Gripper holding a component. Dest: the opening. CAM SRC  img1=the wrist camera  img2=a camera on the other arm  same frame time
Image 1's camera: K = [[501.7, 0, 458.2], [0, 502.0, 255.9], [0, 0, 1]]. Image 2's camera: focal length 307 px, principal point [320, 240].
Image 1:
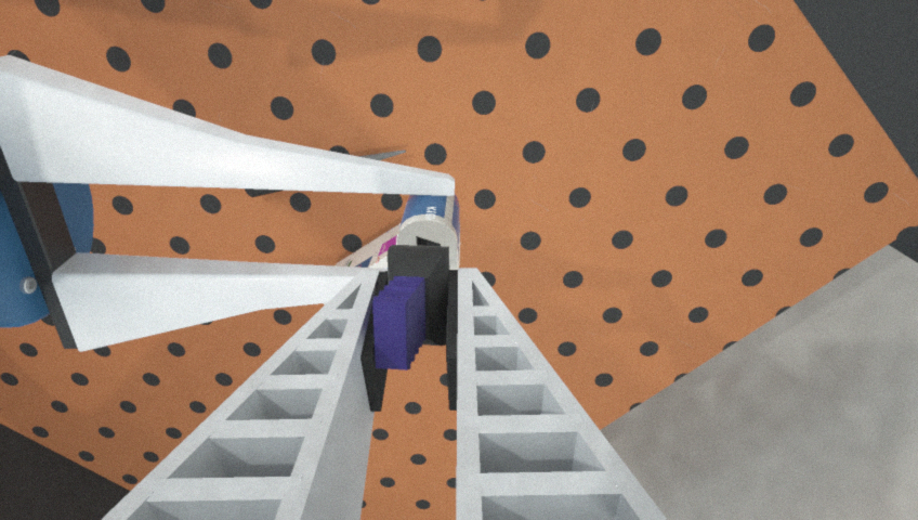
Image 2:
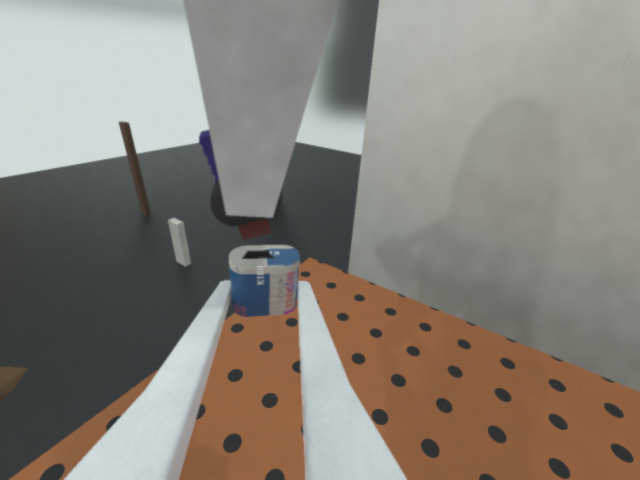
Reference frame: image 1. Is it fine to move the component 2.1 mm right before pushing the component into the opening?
No. That move goes the wrong way. Tilt the component's rear end 9° right and 15° farther from the camera, pivoting on its tip. Shift the component 2.1 mm left. Then slide it straight in.
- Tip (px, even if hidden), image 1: [434, 273]
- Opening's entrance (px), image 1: [429, 257]
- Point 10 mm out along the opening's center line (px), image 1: [426, 275]
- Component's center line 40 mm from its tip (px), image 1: [394, 330]
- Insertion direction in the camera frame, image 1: [0.03, -0.50, 0.86]
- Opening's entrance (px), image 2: [258, 254]
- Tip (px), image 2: [257, 232]
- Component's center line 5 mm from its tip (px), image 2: [254, 223]
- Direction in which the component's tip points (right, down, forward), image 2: [0.17, 0.78, 0.61]
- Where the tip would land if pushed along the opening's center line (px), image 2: [257, 251]
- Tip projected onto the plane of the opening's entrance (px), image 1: [436, 257]
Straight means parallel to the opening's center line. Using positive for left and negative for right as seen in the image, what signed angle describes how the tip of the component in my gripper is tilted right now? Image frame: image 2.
-16°
